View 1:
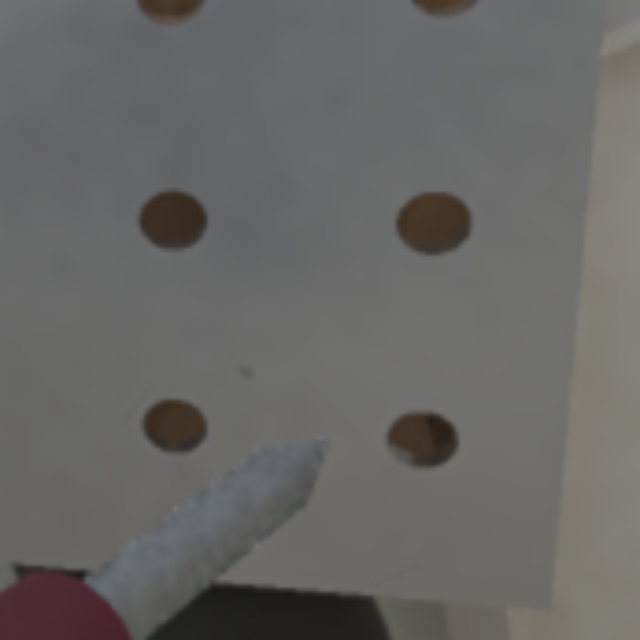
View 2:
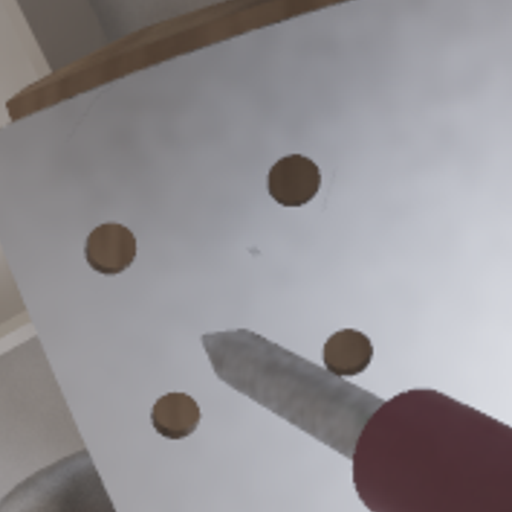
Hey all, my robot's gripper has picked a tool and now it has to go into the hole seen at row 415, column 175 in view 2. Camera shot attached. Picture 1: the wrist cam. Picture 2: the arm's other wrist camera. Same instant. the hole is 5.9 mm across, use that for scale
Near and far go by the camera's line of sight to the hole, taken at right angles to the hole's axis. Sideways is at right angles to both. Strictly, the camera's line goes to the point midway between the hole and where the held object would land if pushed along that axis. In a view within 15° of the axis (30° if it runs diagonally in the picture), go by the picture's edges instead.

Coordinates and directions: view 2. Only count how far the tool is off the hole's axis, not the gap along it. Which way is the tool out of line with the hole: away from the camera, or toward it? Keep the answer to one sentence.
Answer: It is out of line toward the camera.

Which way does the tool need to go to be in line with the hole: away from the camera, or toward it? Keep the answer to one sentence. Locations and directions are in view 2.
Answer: It needs to go away from the camera.

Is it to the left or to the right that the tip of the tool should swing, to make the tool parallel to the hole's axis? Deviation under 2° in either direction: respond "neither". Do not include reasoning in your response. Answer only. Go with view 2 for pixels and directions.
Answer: Right

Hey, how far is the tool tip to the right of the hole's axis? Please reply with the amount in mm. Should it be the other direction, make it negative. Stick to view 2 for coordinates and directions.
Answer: 2

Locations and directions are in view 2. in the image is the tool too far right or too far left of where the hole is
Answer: too far right
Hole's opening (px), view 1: (434, 223)
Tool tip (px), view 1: (323, 443)
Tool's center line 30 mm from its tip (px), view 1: (131, 594)
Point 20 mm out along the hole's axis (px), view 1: (464, 326)
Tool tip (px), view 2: (204, 337)
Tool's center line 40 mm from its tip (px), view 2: (425, 463)
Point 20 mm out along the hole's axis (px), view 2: (163, 495)
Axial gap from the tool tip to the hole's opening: 16 mm
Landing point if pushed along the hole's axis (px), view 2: (212, 287)
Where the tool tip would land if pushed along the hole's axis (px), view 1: (314, 352)

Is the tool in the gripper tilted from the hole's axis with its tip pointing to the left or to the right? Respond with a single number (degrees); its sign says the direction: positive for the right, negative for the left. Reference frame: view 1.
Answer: 25

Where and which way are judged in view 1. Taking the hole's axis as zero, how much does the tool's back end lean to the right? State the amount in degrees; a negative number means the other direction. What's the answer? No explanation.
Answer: -25
